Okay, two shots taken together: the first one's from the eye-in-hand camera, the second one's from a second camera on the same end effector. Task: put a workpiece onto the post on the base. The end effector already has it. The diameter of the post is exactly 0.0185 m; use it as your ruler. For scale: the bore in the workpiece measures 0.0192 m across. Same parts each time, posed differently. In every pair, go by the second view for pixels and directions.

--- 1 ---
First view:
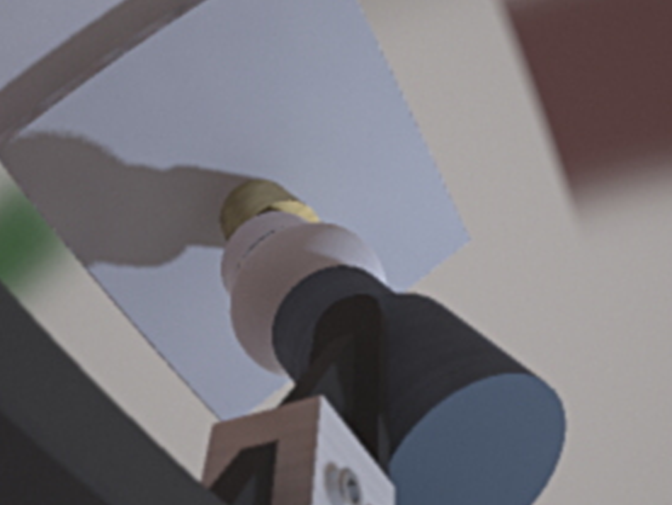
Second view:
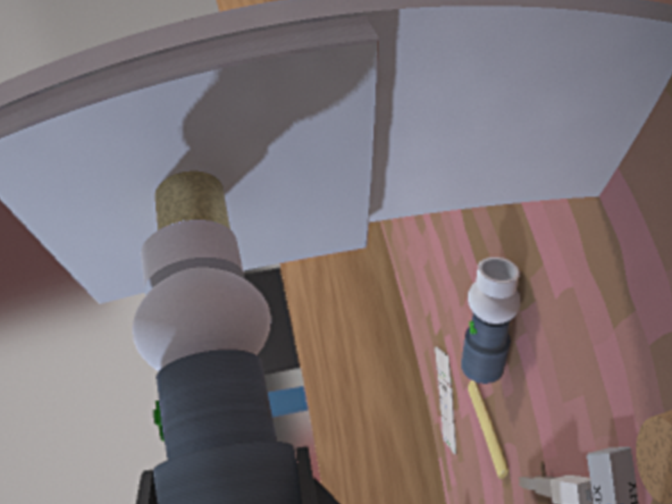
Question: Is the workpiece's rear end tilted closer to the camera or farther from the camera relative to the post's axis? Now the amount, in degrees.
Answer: Closer, 0.4°
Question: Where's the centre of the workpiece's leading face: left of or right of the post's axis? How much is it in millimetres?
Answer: Left, 2 mm

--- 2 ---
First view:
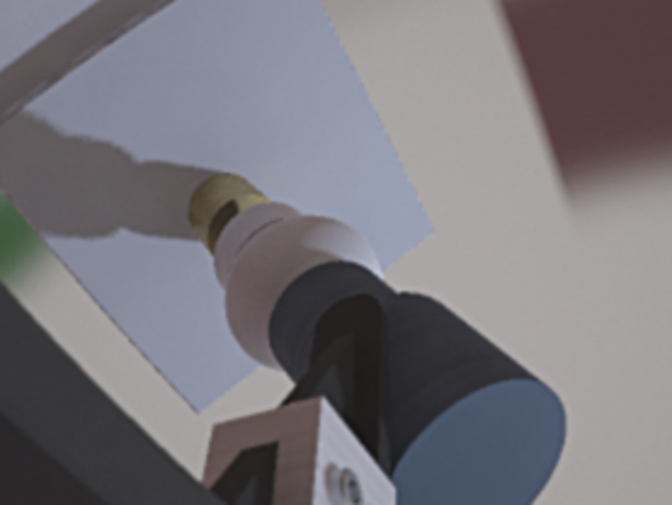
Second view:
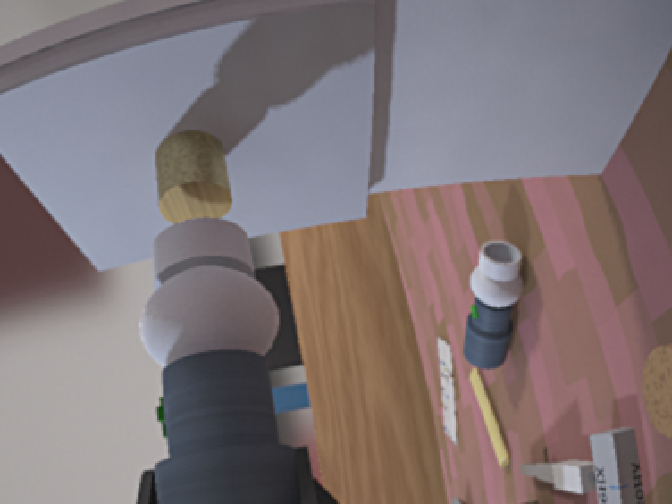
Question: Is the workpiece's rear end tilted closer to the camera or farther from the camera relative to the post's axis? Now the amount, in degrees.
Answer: 0.0°
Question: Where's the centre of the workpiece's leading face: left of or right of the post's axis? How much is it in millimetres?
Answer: 0 mm

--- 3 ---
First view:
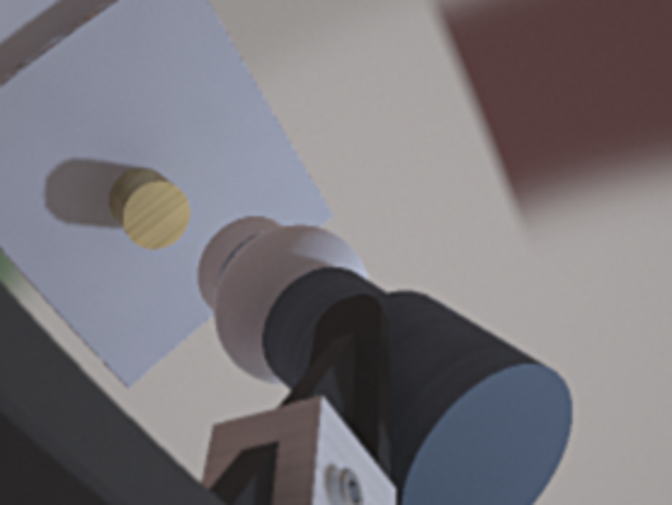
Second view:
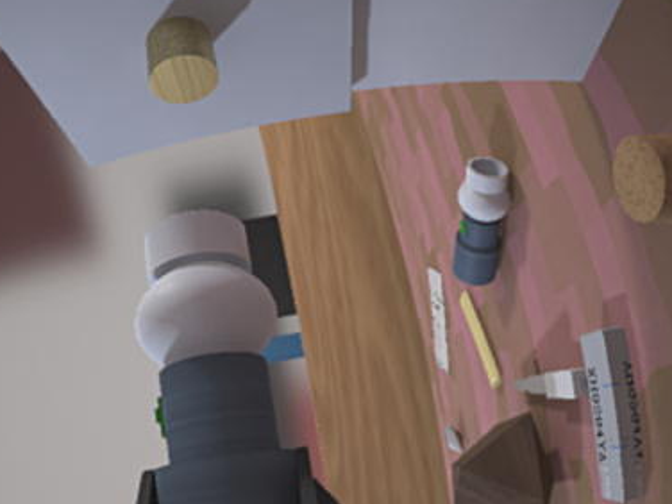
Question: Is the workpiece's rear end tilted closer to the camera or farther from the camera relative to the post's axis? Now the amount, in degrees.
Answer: Farther, 0.2°
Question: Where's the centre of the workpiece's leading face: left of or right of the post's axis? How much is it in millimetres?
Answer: Left, 2 mm

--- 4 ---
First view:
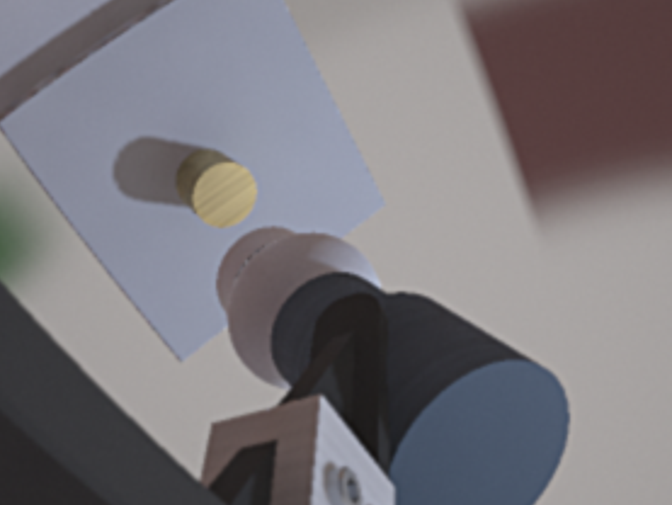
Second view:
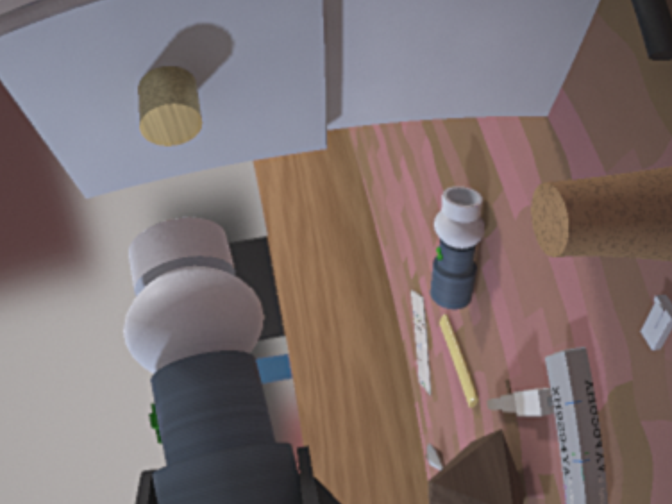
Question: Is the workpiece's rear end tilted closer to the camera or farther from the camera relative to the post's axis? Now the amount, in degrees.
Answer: Closer, 0.9°
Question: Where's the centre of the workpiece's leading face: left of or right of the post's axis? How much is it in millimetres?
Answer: Left, 2 mm

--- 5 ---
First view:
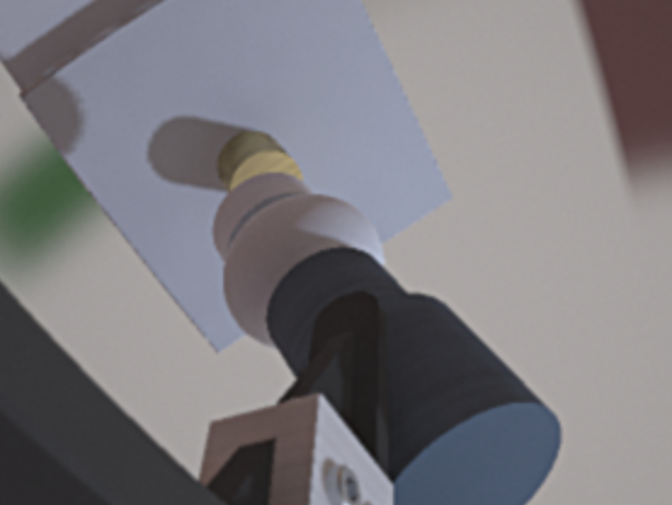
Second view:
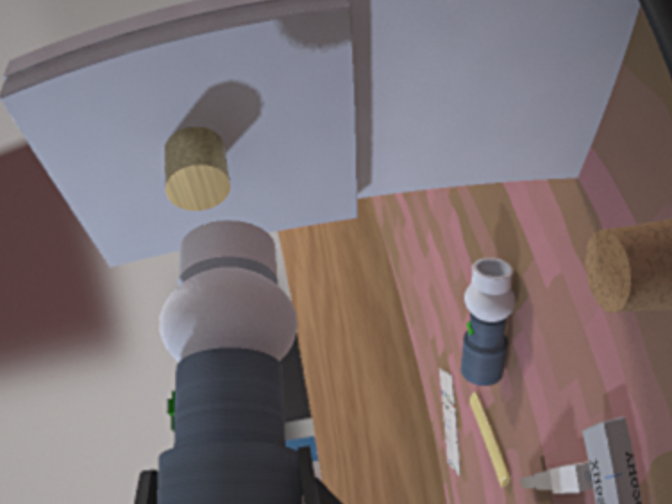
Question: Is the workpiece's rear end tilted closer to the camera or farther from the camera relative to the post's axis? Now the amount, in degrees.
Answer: Farther, 3.4°
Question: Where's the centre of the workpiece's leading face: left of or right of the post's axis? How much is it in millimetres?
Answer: Right, 6 mm

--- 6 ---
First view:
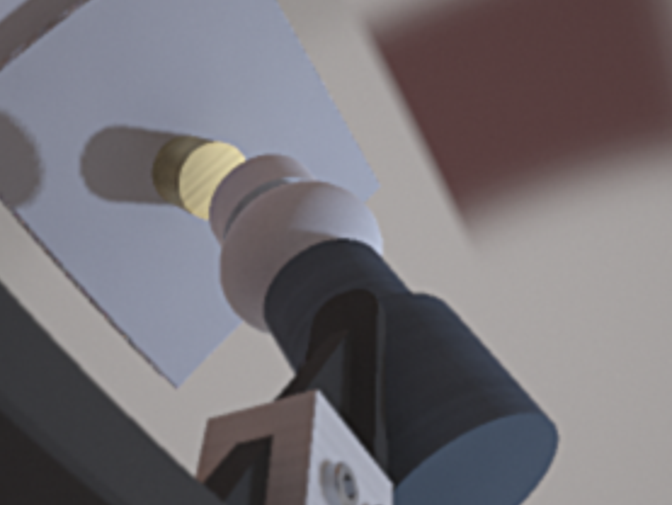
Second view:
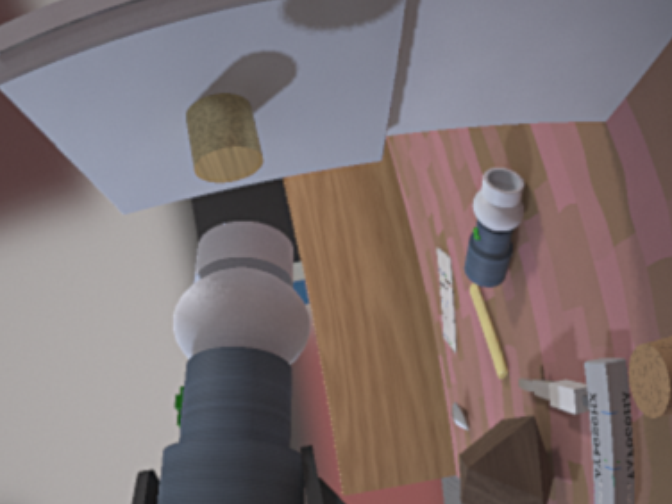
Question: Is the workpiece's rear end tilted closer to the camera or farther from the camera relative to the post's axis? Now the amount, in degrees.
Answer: Closer, 16.5°
